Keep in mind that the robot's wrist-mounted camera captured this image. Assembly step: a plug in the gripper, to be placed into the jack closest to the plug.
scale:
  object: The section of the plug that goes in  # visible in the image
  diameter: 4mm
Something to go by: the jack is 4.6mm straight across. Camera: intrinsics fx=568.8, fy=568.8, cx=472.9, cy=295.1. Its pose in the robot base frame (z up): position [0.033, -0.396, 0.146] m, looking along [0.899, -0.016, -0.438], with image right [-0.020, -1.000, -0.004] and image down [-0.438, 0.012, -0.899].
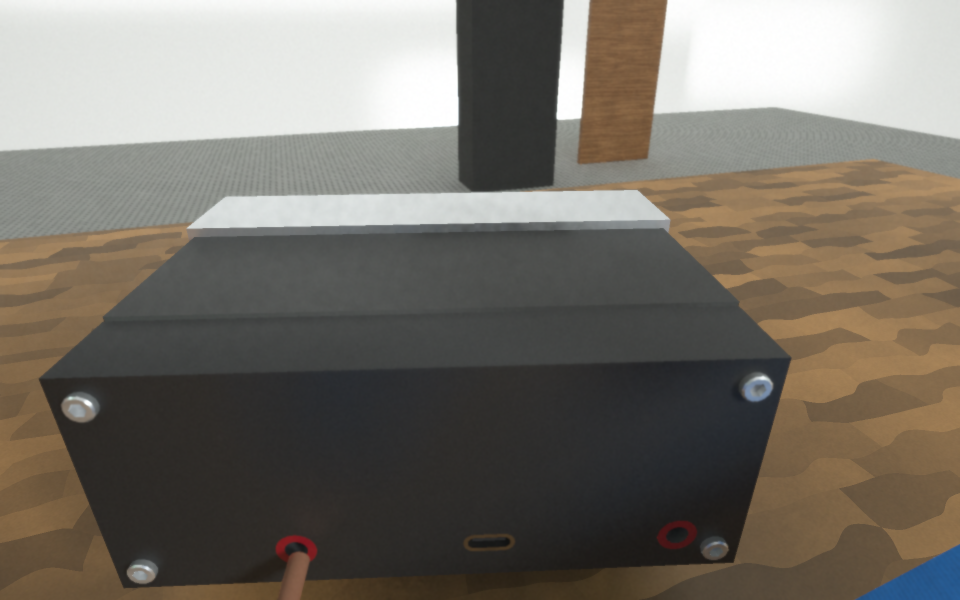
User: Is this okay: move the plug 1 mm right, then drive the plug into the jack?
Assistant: Not yet. That move goes the wrong way. Move the plug 1 mm left. Then guide it straight in.

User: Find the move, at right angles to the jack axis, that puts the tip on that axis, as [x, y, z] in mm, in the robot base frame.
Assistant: [0.0, 1.0, 0.2]

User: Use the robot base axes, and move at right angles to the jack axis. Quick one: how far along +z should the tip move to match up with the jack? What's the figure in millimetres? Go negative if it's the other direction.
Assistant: 0

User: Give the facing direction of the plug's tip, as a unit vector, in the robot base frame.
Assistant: [1.00, 0.02, 0.02]

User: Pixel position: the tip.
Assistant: [300, 556]

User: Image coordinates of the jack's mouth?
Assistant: [296, 550]

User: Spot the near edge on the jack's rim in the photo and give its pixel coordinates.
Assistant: [298, 542]

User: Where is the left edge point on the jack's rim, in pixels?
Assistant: [284, 547]

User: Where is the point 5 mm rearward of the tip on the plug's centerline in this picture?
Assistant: [294, 579]

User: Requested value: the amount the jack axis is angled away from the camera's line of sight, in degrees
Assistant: 51

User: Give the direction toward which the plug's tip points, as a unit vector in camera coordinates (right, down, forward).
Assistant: [-0.04, -0.45, 0.89]

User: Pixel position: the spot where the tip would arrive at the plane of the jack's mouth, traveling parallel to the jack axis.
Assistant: [301, 550]

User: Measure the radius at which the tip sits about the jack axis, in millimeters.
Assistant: 1
